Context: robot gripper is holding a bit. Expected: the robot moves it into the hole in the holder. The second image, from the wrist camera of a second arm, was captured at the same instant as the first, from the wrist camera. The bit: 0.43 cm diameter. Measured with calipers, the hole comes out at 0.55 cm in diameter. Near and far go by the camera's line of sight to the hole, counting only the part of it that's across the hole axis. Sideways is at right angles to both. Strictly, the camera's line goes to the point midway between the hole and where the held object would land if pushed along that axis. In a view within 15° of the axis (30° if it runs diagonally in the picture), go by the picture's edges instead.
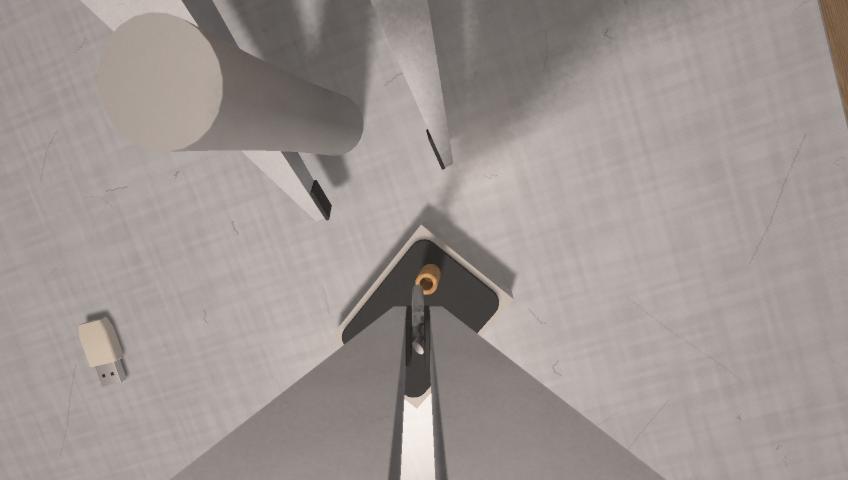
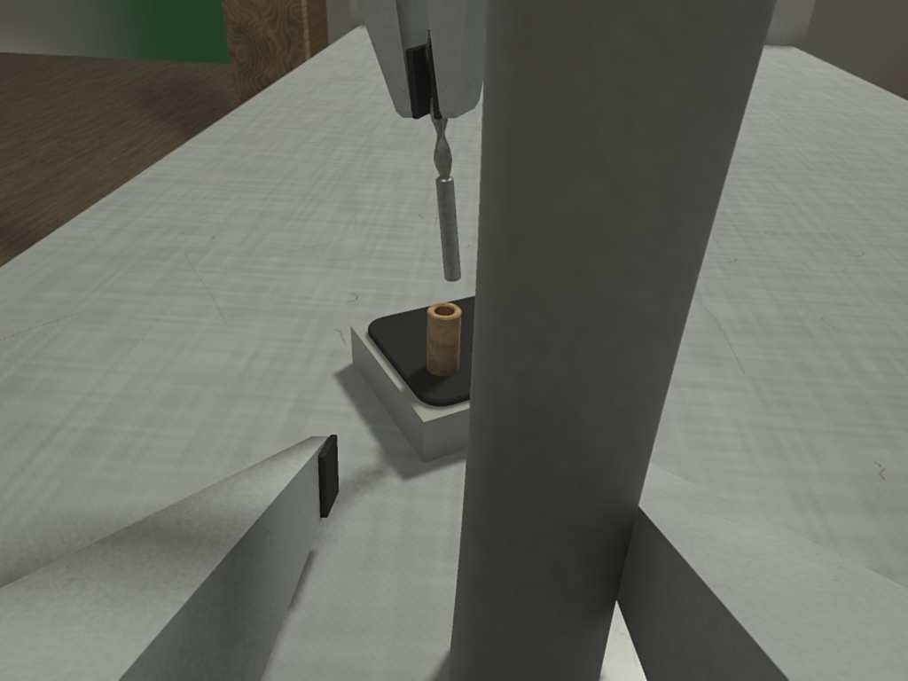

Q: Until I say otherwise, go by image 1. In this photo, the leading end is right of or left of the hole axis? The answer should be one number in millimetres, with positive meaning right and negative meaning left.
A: -2
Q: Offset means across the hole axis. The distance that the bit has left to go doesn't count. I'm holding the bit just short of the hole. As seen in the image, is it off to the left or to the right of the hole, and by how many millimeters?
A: To the left, 2 mm
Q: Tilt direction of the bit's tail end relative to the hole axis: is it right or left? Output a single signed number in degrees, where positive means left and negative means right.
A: -7
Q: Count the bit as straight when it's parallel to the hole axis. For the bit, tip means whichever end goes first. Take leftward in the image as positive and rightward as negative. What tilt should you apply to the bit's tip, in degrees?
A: -7°
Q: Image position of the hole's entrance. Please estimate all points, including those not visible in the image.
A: (426, 284)
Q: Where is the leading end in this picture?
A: (417, 289)
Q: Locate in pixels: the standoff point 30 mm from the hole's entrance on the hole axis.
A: (416, 305)
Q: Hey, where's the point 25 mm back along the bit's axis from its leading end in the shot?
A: (417, 309)
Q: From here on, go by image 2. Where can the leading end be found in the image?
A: (452, 278)
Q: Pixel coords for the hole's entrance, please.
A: (444, 309)
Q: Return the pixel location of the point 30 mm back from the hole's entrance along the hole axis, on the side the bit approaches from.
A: (447, 203)
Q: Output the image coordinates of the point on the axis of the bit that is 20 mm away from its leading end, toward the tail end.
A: (446, 203)
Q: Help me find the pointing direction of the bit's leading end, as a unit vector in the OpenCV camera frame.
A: [0.08, 0.87, 0.49]
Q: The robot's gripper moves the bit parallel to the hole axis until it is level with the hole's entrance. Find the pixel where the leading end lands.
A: (451, 312)
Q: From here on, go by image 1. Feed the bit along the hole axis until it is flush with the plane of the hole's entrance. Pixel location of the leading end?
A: (420, 283)
